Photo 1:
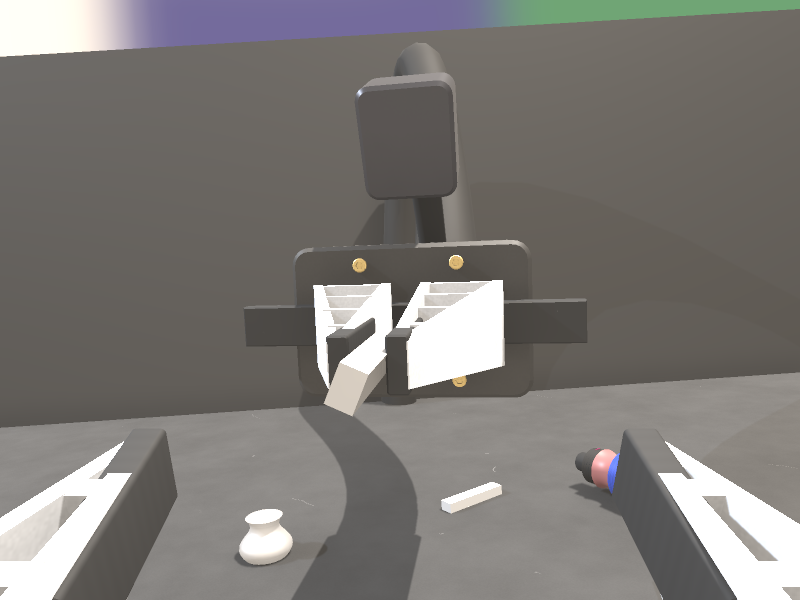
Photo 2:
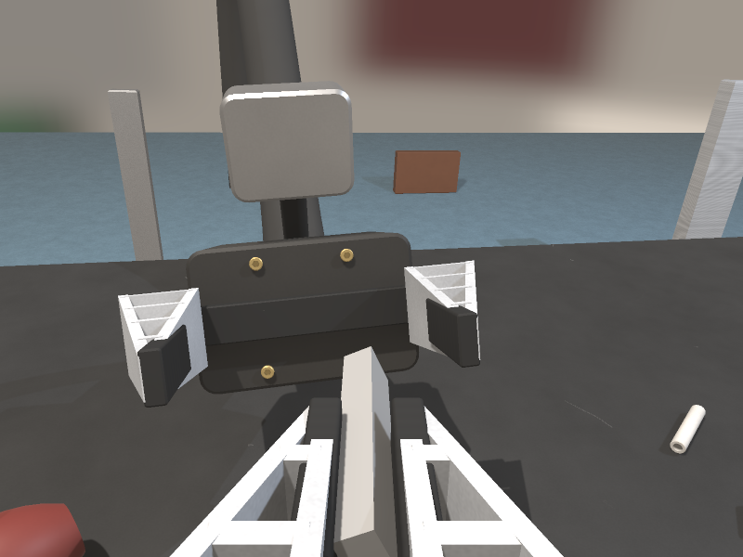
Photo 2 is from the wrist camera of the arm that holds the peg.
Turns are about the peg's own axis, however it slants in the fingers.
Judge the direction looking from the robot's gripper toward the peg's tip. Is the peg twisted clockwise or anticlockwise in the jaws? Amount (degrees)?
23.6° anticlockwise

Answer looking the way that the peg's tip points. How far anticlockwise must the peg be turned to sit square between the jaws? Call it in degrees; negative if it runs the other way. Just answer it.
-23.6

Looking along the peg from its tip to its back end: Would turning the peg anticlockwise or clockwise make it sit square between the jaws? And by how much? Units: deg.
23.6° anticlockwise
